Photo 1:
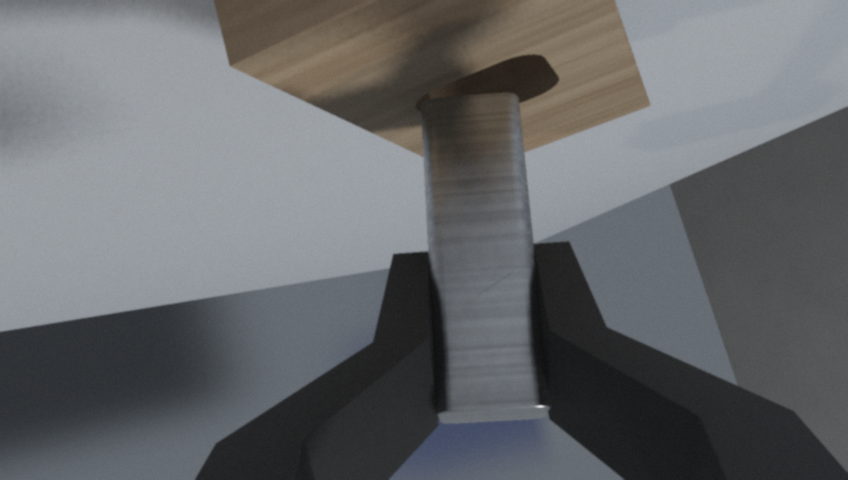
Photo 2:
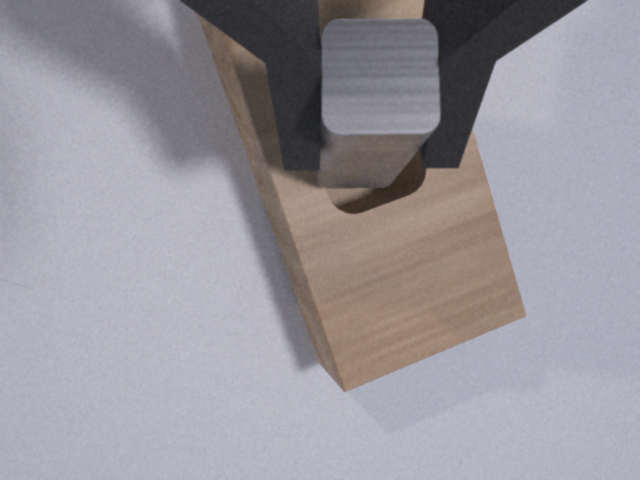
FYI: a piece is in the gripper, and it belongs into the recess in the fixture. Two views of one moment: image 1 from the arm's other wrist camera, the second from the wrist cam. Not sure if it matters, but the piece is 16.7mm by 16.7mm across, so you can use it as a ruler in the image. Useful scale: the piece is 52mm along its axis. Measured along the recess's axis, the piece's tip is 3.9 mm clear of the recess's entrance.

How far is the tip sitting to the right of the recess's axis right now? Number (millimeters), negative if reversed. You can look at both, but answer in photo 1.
-4.5
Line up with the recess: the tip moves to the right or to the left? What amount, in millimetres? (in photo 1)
4.5 mm right
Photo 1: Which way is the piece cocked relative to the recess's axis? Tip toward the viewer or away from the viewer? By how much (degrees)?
11.6° away
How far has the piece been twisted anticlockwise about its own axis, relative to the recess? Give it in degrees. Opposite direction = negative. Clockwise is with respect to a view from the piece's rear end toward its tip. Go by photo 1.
-19.1
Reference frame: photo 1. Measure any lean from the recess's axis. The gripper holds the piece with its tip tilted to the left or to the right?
The tip is tilted to the right.
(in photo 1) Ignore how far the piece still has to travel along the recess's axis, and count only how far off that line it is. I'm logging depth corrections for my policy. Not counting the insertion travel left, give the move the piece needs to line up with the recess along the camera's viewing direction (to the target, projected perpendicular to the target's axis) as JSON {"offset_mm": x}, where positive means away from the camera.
{"offset_mm": 1.2}
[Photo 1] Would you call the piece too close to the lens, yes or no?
Yes
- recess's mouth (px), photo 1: (489, 93)
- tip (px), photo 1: (470, 119)
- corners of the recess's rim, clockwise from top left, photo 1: (404, 101), (537, 46), (565, 85), (451, 130)
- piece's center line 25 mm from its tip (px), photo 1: (480, 252)
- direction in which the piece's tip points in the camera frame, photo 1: [-0.05, -0.94, 0.33]
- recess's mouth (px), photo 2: (369, 153)
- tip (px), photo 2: (354, 149)
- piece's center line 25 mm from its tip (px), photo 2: (364, 121)
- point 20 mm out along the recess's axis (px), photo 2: (400, 151)
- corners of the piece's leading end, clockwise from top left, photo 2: (314, 111), (392, 110), (394, 187), (315, 188)
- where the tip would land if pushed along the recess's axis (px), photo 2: (349, 149)
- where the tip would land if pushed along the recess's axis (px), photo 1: (464, 98)
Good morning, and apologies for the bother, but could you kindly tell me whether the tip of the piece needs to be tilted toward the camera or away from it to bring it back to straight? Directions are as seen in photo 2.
Toward
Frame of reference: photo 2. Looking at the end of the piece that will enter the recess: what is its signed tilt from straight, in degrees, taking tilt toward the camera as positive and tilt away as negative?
-11.2°
